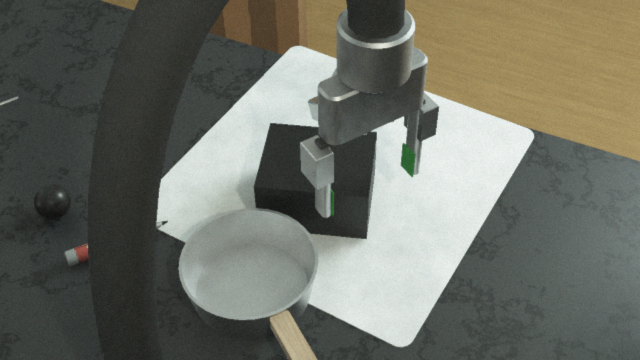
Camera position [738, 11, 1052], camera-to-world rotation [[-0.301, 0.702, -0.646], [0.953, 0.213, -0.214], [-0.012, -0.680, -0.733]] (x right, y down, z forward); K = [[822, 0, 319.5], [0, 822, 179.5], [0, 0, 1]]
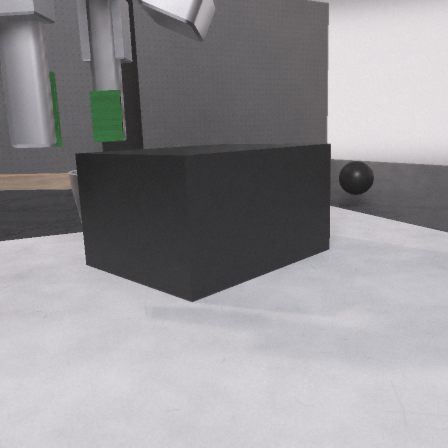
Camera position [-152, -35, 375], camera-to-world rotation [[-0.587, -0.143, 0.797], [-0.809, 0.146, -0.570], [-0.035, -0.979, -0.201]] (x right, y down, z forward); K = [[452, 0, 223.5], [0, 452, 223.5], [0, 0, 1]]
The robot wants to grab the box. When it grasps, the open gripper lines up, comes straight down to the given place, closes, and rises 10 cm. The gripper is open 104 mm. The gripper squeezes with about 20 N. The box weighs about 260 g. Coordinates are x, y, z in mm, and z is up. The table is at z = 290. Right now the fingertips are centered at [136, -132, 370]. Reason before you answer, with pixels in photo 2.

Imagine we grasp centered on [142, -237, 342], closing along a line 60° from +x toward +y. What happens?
Open fingertips: [146, 176] and [278, 171]
Their height above the table: 52 mm
Way in: clear.
The fingers overlap it by 22 mm from their tips.
They meet a corner or a slope.
That's too steep for friction to hold.
Answer: It slips out as the fingers close.
